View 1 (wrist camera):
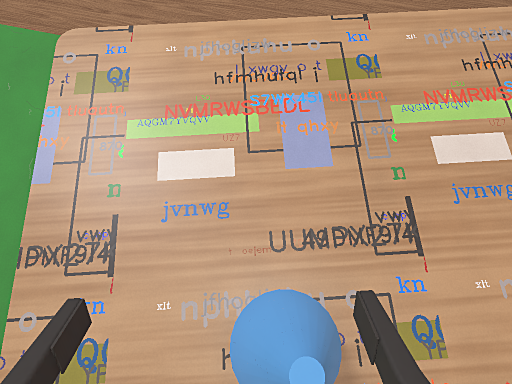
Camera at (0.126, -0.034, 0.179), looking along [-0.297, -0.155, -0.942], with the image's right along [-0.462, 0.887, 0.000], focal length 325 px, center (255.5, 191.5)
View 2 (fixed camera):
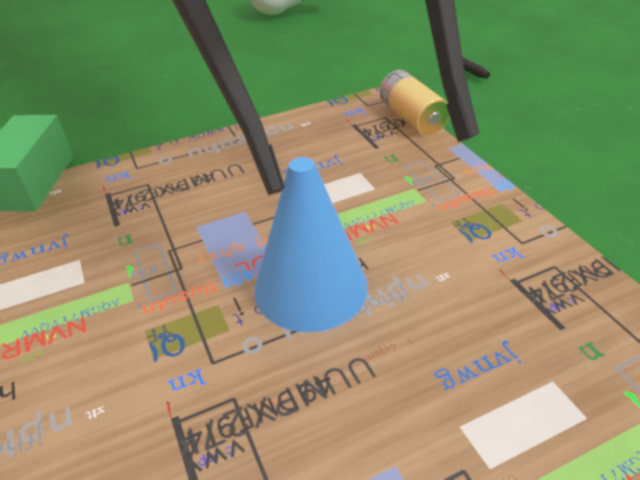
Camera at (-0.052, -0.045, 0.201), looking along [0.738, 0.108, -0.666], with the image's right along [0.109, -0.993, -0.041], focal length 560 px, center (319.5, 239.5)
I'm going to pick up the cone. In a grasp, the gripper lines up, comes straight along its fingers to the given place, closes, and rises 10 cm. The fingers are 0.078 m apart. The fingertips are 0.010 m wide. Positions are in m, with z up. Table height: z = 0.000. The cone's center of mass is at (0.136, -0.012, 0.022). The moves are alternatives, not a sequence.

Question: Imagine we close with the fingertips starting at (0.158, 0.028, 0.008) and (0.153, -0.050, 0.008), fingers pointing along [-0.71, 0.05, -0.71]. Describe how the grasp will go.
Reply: A finger catches its edge, and pushes it aside.

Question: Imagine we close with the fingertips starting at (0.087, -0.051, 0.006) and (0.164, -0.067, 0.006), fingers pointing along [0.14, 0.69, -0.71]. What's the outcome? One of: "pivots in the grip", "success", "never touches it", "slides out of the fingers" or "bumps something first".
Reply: never touches it

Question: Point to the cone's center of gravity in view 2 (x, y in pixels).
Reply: (308, 255)

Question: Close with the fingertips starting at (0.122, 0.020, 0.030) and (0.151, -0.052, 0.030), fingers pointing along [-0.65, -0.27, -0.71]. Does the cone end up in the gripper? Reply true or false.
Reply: true

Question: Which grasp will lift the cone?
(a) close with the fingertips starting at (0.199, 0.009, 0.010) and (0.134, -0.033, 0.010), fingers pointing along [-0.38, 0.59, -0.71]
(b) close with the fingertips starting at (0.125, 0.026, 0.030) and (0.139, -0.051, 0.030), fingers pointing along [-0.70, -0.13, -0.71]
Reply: (b)

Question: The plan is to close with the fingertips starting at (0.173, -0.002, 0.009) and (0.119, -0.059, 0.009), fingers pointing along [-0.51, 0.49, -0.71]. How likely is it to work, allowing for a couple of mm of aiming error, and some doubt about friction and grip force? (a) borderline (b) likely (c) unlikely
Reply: c

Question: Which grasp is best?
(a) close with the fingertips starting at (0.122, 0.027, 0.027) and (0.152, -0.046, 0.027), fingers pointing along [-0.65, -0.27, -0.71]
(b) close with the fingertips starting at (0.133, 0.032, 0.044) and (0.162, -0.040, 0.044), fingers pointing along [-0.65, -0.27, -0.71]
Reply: (a)

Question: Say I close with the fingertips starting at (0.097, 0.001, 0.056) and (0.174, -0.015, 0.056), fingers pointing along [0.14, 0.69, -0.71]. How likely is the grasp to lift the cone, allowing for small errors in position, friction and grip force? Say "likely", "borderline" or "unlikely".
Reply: likely
